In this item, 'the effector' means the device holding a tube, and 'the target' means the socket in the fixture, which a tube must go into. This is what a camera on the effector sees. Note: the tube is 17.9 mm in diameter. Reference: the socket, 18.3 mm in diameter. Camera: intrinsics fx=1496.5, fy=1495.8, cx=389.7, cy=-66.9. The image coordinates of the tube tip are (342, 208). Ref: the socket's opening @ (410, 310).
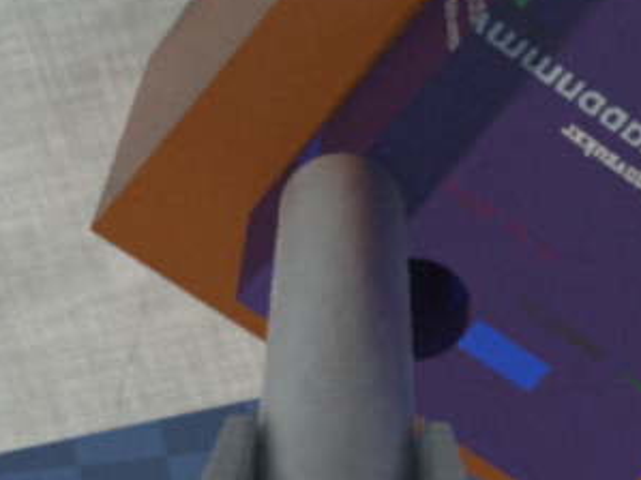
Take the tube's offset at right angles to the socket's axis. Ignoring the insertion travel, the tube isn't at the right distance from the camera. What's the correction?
Move it farther from the camera.
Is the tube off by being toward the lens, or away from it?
Toward the lens, 17 mm.
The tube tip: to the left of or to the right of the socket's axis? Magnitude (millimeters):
10 mm left
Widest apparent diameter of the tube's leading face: 124 px
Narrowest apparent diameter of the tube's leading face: 108 px
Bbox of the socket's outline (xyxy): [349, 257, 471, 361]
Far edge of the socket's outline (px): (409, 361)
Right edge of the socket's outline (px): (471, 310)
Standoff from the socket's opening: 0 mm
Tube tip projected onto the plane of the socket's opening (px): (342, 207)
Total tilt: 1 degree
